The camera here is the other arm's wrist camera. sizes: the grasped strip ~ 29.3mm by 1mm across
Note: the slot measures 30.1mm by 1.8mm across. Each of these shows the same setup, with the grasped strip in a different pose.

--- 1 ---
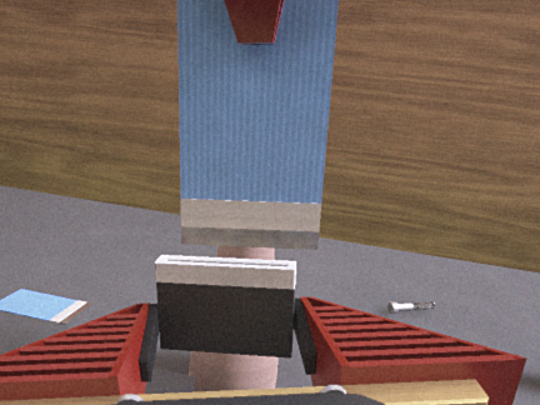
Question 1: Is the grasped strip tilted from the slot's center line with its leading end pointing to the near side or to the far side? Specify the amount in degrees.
0 deg

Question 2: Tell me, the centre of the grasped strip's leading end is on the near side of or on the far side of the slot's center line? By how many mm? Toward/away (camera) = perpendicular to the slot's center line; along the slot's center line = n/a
Near side, 13.0 mm

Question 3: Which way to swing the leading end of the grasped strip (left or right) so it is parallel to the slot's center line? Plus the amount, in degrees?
Right, 1 deg

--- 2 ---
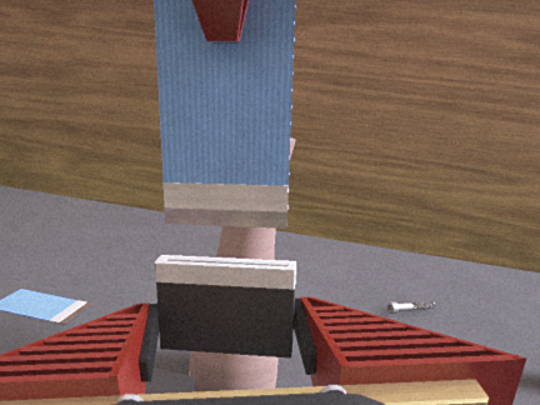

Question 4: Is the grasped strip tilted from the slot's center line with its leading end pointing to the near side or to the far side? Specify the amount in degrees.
0 deg

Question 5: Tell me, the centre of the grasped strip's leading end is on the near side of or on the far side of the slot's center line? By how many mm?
0.0 mm

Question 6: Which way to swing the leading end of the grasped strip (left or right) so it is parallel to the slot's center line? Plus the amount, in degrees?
0 deg

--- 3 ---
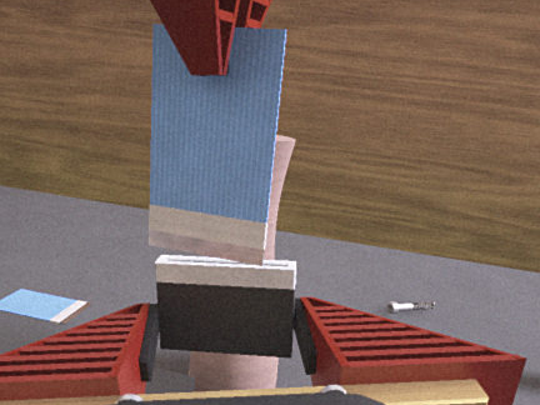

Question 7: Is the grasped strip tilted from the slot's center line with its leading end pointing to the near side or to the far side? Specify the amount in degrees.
Near side, 1 deg

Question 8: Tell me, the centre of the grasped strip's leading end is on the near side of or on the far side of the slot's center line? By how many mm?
Near side, 3.3 mm

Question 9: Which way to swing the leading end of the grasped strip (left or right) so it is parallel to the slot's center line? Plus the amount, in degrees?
Right, 4 deg

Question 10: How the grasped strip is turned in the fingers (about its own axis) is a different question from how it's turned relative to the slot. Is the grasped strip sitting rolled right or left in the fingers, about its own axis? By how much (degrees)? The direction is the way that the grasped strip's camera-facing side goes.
0 deg

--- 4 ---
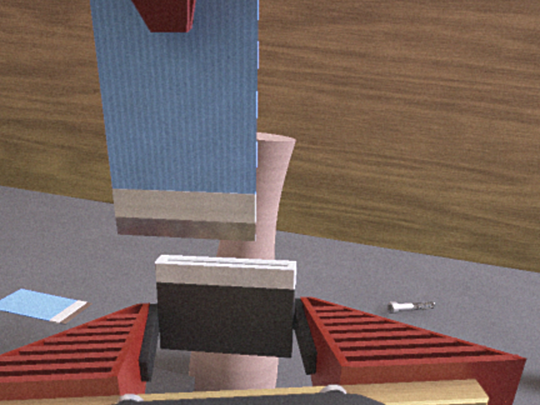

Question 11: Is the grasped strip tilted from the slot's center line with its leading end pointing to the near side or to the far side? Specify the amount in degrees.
Far side, 6 deg

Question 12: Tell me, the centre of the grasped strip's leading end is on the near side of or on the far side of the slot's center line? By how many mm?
Near side, 14.9 mm

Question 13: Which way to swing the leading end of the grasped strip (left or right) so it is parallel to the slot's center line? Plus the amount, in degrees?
Left, 1 deg

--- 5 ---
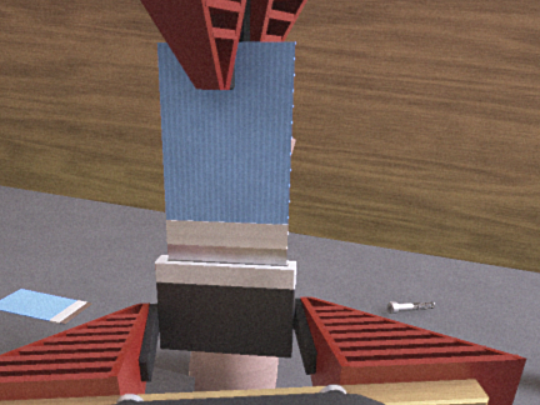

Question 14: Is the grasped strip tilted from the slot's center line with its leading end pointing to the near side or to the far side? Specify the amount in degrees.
0 deg

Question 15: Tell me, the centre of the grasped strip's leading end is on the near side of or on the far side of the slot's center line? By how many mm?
0.0 mm

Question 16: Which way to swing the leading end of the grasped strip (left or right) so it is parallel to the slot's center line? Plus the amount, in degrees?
0 deg

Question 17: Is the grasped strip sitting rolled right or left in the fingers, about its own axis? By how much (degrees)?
Right, 26 deg

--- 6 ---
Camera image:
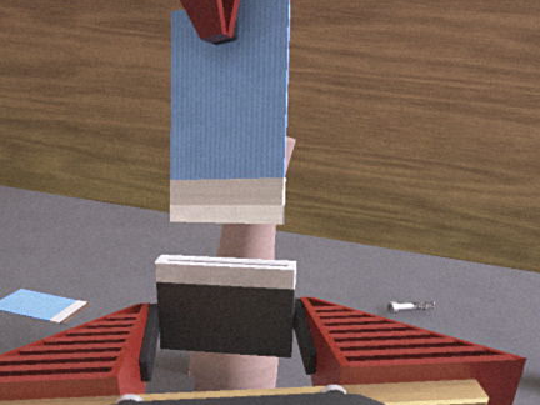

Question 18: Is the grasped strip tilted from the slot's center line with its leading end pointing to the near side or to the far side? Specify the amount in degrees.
Near side, 15 deg

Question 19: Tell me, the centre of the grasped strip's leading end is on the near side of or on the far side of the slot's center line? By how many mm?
Near side, 2.9 mm

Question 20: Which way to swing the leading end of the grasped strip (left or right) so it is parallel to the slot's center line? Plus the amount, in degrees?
Right, 1 deg

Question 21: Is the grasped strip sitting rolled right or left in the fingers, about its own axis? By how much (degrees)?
Right, 10 deg

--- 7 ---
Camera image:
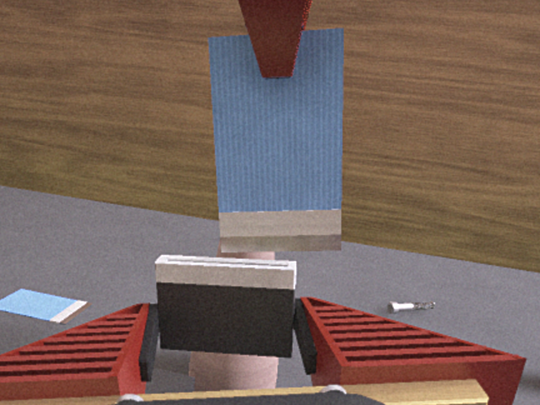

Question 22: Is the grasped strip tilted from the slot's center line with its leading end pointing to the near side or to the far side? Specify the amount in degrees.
Near side, 3 deg

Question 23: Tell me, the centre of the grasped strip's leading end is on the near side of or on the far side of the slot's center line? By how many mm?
Far side, 1.6 mm

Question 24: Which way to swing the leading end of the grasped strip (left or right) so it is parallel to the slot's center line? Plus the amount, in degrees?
Left, 3 deg

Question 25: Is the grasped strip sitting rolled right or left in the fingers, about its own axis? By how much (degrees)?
0 deg

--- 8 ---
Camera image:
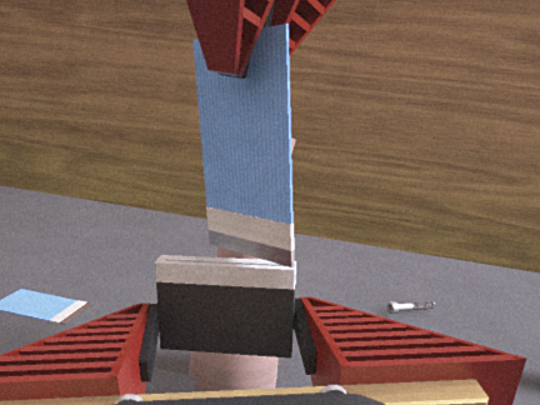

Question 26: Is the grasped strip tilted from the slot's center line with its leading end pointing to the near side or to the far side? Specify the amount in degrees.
Near side, 1 deg

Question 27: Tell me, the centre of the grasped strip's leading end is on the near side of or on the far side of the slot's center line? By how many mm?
Near side, 0.4 mm

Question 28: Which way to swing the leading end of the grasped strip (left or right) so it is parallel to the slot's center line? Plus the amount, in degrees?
Left, 4 deg

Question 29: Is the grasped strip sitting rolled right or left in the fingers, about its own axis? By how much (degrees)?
Left, 21 deg
